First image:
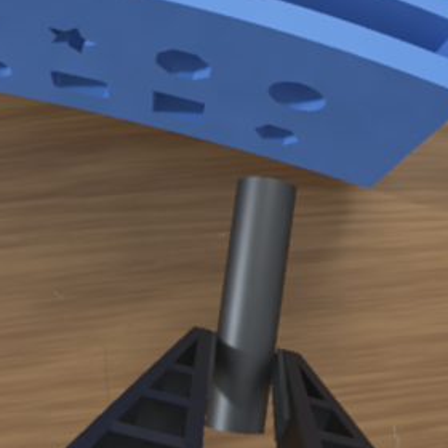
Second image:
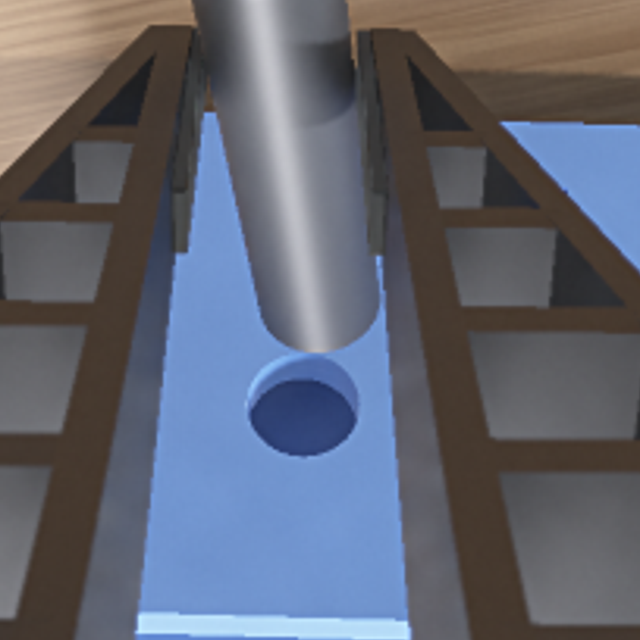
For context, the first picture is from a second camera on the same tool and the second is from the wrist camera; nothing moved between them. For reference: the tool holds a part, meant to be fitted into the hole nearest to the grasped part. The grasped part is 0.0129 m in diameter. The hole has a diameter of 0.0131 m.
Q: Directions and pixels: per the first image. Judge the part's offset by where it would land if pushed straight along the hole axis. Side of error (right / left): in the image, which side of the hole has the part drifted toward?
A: Left

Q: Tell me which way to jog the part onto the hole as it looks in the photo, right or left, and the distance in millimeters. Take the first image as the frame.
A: Right, 1.4 millimeters

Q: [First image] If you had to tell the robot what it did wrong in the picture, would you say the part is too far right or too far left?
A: I'd say it's too far left.

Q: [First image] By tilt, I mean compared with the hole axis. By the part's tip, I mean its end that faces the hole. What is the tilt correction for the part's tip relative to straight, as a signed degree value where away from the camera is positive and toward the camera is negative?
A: +5°

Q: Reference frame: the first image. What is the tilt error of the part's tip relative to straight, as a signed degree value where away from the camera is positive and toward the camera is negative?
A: -5°

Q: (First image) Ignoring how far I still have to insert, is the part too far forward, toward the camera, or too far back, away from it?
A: It's too far back.

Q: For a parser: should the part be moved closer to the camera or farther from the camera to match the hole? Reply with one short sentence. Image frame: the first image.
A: It should be moved closer to the camera.

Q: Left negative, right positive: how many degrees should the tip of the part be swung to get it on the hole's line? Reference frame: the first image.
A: 6°

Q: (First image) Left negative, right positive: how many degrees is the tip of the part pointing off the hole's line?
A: -6°

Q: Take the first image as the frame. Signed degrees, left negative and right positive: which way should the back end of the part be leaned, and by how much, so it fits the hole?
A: -6°
